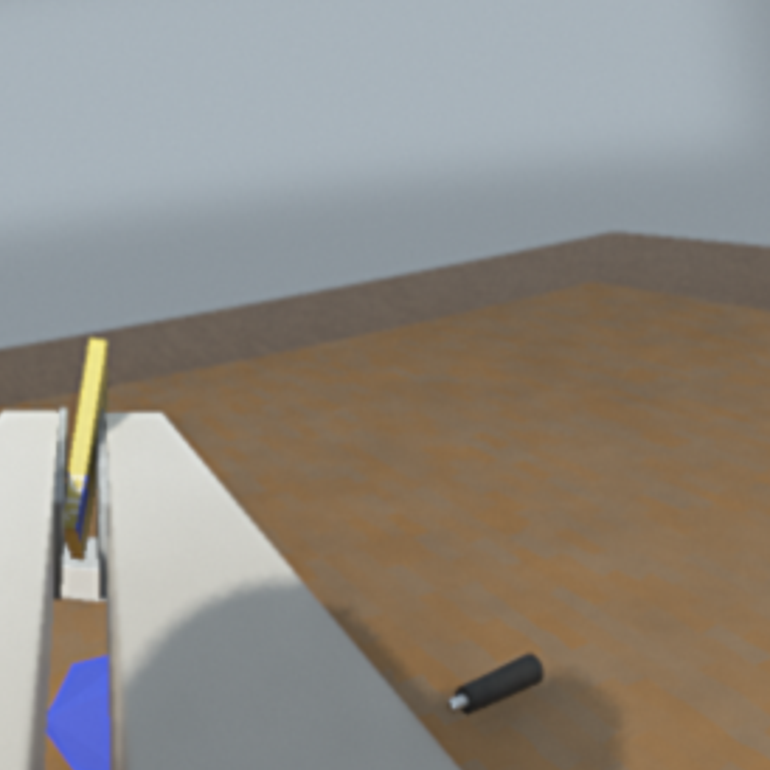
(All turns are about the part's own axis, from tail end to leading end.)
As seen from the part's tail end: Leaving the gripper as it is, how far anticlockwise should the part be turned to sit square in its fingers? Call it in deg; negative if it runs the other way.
8
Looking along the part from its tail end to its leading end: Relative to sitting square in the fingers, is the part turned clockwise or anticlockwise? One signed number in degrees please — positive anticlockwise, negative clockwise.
-8
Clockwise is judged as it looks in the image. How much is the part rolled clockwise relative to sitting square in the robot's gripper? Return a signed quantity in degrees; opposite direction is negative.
8
